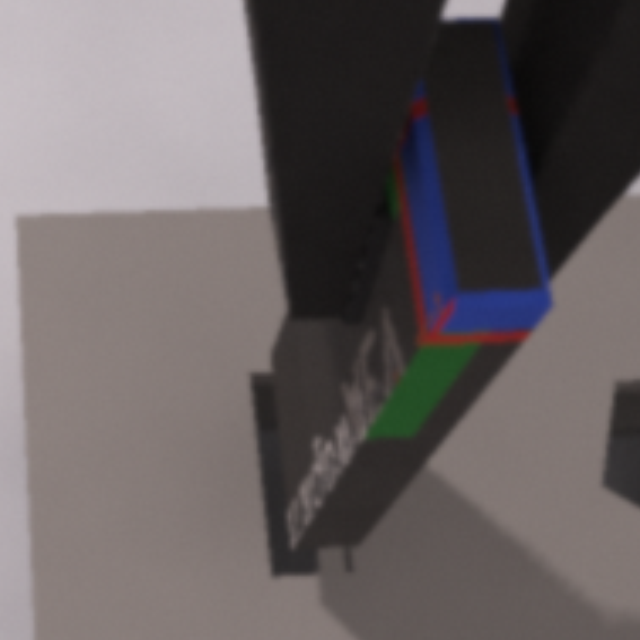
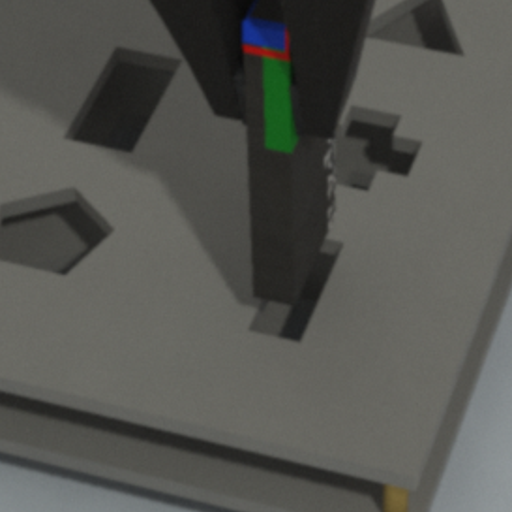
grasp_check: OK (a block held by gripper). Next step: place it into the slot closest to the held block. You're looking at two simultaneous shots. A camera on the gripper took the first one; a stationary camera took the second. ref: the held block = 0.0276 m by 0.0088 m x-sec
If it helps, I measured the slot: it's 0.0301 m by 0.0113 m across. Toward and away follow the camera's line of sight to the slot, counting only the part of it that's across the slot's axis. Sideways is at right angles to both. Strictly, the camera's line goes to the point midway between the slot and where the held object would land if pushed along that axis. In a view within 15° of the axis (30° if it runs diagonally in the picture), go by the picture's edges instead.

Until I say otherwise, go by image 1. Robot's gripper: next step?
It's lined up and straight, so push it straight in.
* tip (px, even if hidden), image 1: (312, 450)
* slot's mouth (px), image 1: (300, 470)
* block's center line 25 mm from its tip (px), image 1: (351, 377)
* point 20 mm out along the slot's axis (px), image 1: (328, 418)
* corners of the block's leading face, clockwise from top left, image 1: (276, 363), (326, 361), (349, 541), (297, 544)
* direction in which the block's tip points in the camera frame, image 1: [-0.05, 0.33, 0.94]
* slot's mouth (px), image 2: (296, 285)
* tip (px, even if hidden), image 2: (295, 258)
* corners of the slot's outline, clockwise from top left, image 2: (293, 231), (344, 242), (300, 342), (247, 330)
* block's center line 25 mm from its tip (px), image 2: (293, 169)
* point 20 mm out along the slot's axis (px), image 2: (294, 216)
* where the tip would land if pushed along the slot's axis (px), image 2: (295, 285)
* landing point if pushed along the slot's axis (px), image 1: (301, 469)
